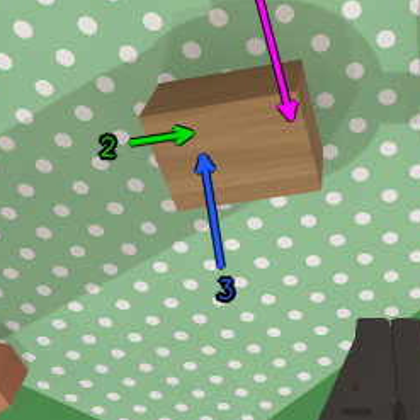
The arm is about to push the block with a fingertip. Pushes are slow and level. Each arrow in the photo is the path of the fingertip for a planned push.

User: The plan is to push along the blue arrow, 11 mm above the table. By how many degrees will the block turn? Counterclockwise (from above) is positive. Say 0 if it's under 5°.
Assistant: -20
